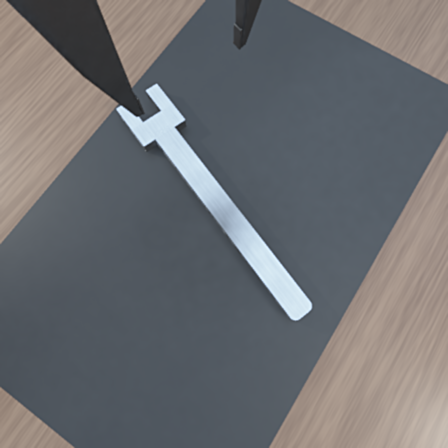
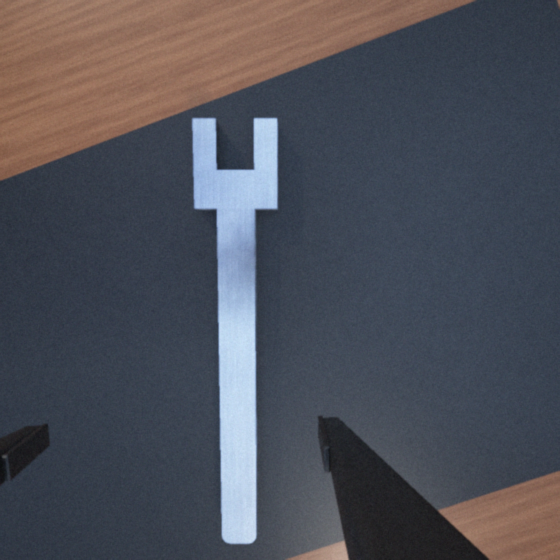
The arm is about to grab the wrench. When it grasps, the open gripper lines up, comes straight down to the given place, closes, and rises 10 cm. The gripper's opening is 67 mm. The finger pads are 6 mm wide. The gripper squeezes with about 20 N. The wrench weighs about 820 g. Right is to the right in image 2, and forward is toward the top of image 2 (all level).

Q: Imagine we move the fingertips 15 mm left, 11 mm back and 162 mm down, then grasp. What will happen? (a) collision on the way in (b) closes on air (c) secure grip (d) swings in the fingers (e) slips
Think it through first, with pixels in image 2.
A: Open fingertips: (173, 326) and (273, 323)
Their height above the table: 5 mm
Way in: clear.
The fingers overlap it by 9 mm from their tips.
Width at the pads: 23 mm
Once gripped, the pads press on it head-on.
Weight: about 820 g
Center of mass: (238, 321), 3 mm horizontally from the middle of where it's gripped
The pads can hold that.
Answer: c

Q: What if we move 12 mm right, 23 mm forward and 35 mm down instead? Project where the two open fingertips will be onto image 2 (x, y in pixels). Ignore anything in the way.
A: (143, 314) and (344, 308)

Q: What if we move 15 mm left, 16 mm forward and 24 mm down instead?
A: (45, 344) and (263, 338)

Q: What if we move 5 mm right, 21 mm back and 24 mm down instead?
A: (113, 459) and (324, 454)

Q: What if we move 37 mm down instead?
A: (114, 379) and (307, 373)
